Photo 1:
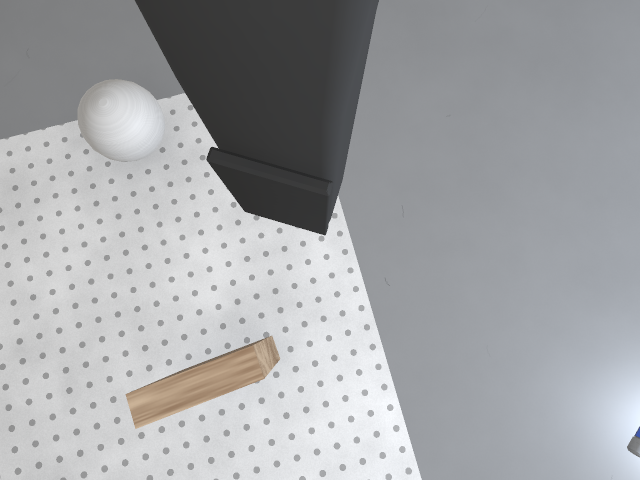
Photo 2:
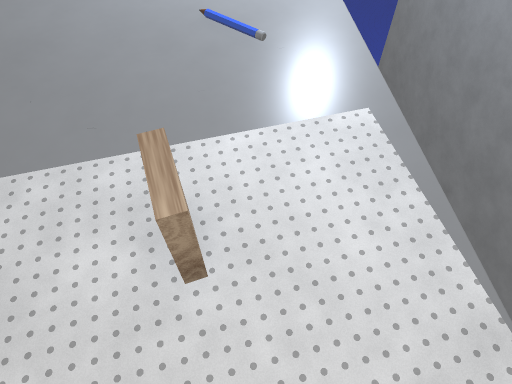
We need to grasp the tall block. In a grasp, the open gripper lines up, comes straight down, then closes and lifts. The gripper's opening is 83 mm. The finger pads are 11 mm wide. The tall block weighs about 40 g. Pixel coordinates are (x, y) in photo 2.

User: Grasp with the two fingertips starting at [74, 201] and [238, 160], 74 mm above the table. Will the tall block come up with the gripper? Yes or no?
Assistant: Yes
